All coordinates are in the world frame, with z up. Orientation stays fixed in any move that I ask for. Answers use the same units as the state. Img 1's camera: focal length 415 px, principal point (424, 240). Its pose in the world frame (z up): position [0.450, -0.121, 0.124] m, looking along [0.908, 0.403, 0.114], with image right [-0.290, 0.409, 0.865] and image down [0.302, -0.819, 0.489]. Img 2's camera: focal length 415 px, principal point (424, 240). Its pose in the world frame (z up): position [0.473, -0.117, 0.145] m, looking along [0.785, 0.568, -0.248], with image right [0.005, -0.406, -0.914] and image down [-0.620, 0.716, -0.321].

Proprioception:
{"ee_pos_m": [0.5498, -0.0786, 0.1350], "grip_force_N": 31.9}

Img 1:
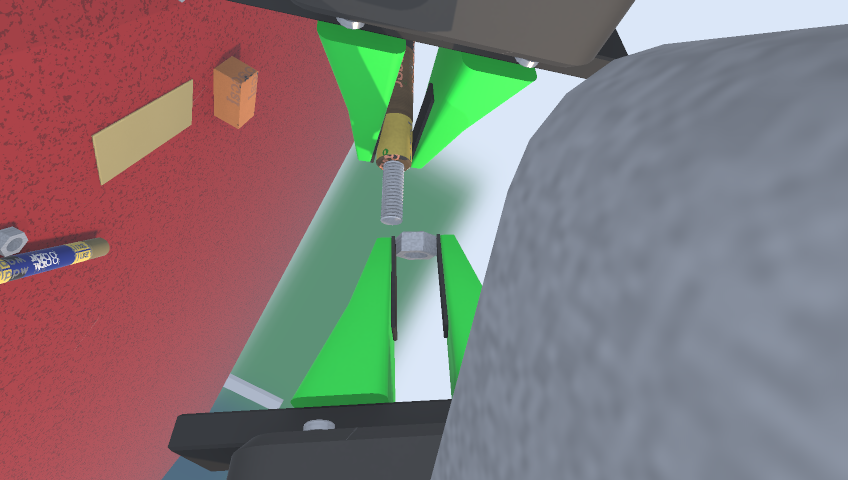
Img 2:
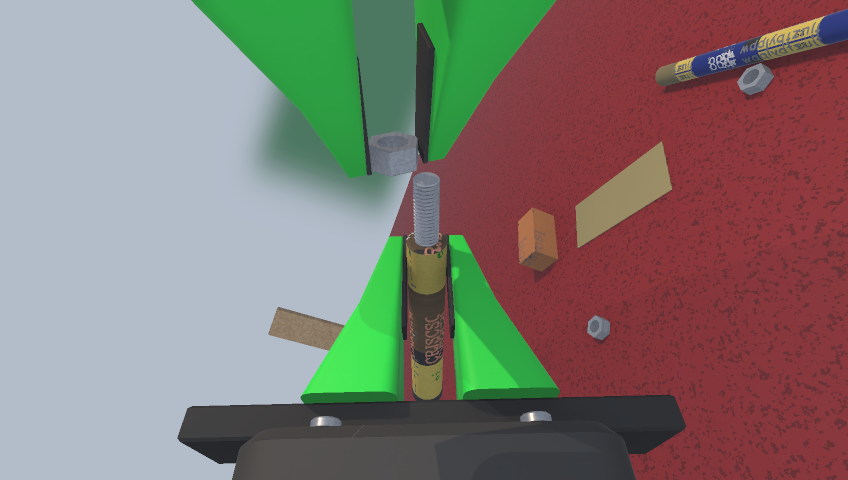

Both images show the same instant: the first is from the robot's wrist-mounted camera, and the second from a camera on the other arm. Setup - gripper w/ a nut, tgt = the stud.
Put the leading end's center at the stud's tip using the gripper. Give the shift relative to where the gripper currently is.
[0.0010, 0.0007, -0.0075]
